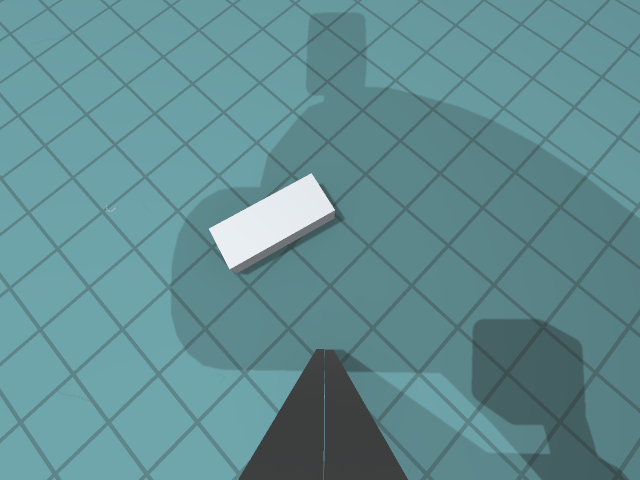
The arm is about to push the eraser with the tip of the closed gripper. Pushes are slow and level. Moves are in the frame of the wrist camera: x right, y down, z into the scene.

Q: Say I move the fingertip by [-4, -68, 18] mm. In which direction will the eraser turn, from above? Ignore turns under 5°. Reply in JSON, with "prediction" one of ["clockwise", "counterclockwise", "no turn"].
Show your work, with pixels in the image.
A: The push goes from [324, 356] to [316, 204].
In the image, it goes mostly up.
The center of mass is at [274, 223].
The push's line passes right of the center of mass.
Pushing up, right of the center of mass, turns it counterclockwise.
Answer: {"prediction": "counterclockwise"}
